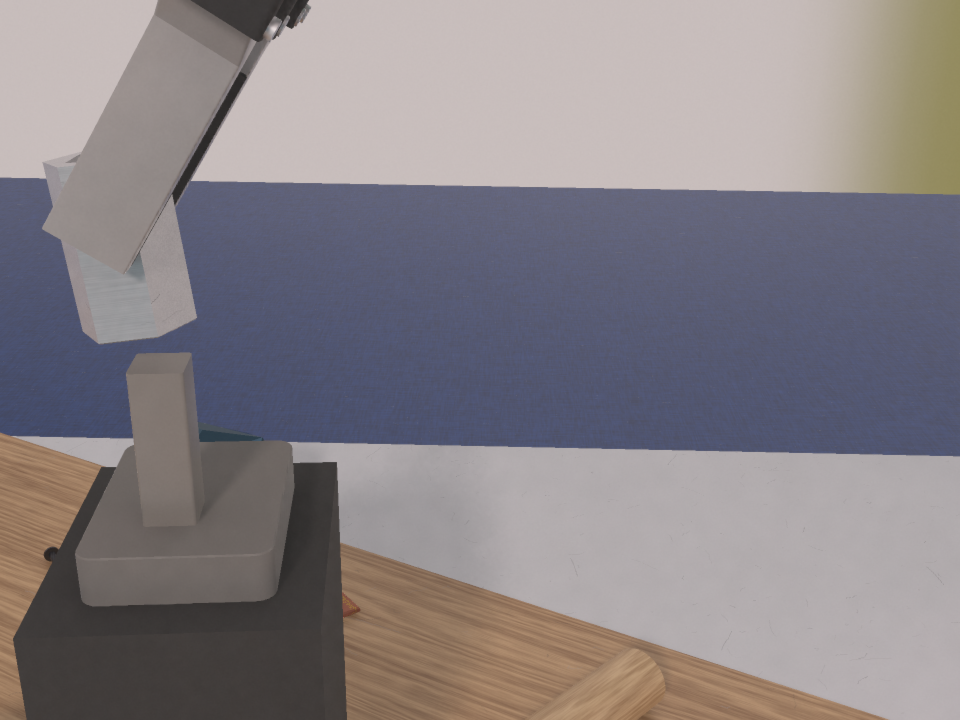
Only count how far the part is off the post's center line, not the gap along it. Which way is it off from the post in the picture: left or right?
Left

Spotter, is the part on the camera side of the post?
No

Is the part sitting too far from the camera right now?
Yes

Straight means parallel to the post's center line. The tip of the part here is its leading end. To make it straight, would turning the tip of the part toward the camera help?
No

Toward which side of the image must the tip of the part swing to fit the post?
Left

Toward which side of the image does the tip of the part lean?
Right

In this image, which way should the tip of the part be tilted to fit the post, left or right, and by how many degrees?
Left, 6 degrees
